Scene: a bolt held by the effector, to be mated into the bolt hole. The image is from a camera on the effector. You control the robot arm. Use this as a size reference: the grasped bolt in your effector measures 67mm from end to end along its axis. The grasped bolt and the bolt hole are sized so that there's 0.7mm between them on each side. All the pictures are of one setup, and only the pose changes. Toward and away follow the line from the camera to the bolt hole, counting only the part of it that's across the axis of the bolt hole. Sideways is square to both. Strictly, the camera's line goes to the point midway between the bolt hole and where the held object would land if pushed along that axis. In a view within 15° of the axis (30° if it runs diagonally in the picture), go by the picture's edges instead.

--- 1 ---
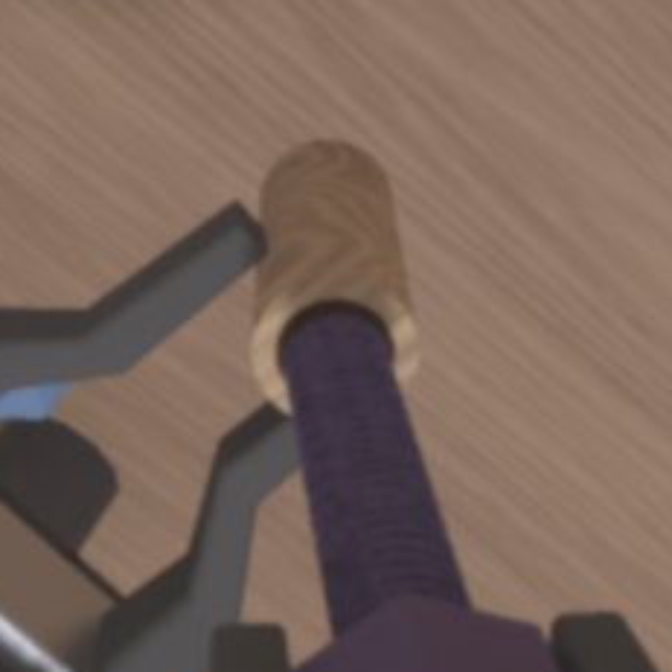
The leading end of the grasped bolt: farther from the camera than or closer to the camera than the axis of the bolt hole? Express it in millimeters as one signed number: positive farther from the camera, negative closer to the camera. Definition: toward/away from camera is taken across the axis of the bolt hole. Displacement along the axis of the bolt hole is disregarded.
0.2
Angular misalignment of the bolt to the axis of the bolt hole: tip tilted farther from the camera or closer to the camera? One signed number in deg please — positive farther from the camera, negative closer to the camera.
-1
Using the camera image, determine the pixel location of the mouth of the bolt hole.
[334, 353]
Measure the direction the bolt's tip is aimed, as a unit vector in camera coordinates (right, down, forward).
[-0.04, -0.50, 0.86]

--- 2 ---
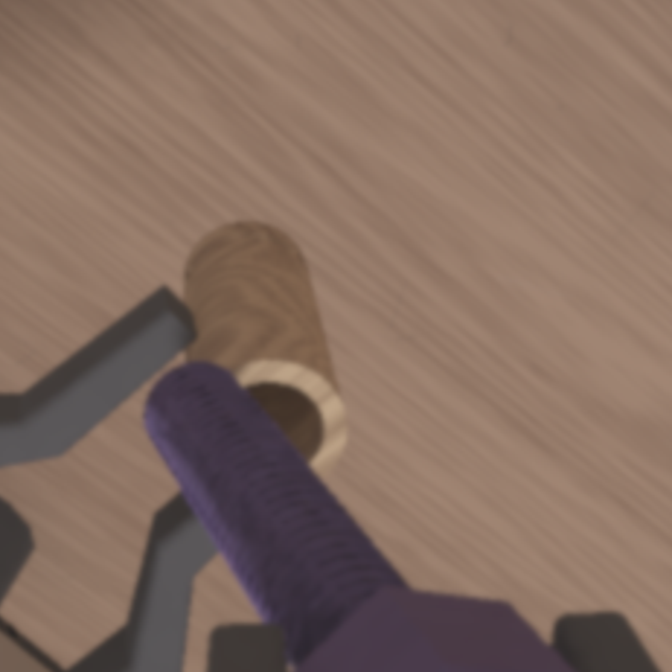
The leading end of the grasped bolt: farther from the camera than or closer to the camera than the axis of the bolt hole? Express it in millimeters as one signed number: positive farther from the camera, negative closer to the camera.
-7.2
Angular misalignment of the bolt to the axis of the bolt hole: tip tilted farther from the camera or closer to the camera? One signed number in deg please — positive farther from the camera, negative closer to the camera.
2
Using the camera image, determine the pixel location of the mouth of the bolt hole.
[267, 432]
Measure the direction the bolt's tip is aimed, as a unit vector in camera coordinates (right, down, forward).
[-0.30, -0.41, 0.86]

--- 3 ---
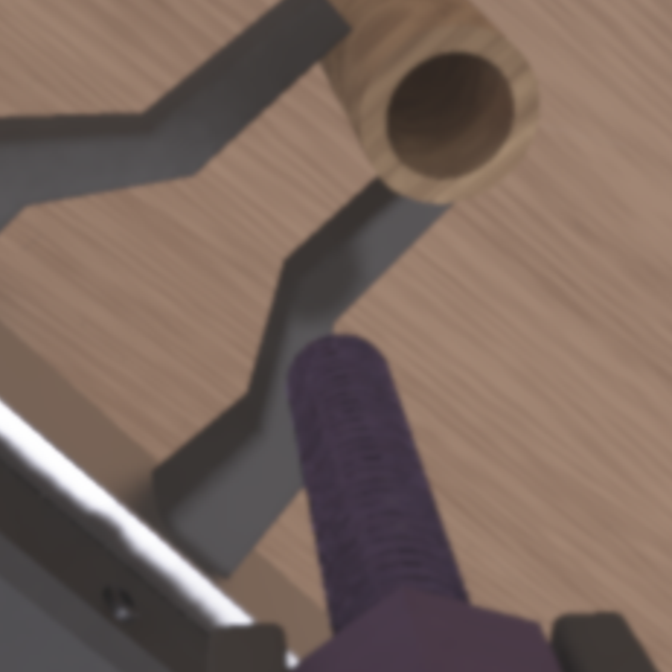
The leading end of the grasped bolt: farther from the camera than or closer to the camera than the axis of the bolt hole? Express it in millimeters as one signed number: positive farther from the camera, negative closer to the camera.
21.2
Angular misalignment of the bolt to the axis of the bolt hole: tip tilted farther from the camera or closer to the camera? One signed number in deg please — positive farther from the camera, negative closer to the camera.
3
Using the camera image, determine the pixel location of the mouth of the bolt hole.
[450, 116]
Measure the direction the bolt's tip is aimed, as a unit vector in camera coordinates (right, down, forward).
[-0.03, -0.47, 0.88]
